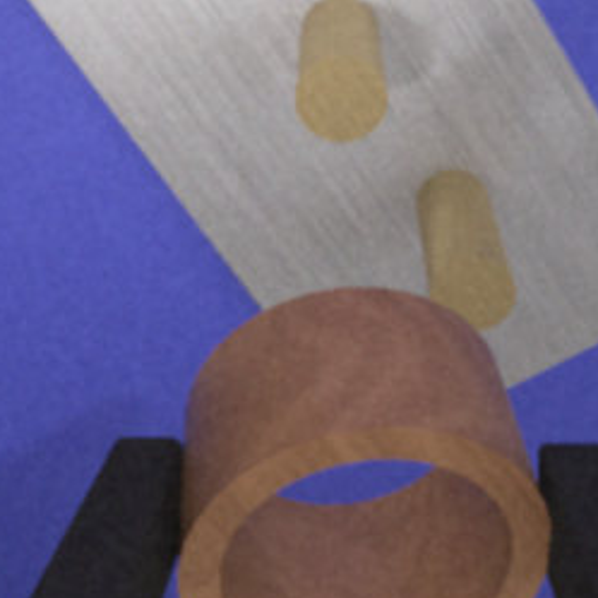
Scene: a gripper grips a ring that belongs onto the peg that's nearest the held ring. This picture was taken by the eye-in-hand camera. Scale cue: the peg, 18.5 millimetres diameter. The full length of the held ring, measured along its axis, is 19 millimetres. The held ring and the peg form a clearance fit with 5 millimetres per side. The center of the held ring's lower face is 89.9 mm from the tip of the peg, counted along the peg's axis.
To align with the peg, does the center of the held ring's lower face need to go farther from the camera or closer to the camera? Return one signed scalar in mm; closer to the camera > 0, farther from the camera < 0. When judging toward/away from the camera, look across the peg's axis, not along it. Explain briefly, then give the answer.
Leading end at (345,413), peg at (341,100)
Gap along the axis ≈ 89.9 mm
Pushed straight on, it lands at (340,92)
Its miss has a component of 7.9 px closer to the camera
Scale that way ≈ 4.63 px/mm
Offset = 7.9 / 4.63 = 1.7 mm
Final answer: -1.7
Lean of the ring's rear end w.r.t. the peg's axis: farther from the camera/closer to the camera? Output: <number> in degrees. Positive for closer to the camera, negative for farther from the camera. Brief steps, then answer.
If it were straight, the ring would be seen about 41° from end-on
It's seen about 46° from end-on
Its rear end leans 46 - 41 = 5° farther from the camera, so its leading end points closer to the camera
Final answer: -5
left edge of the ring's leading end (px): (185,429)
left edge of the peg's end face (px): (294,101)
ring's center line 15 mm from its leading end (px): (362,529)
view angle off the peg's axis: 24 degrees
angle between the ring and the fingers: 25 degrees
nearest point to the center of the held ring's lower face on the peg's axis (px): (346,425)
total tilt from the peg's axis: 8 degrees
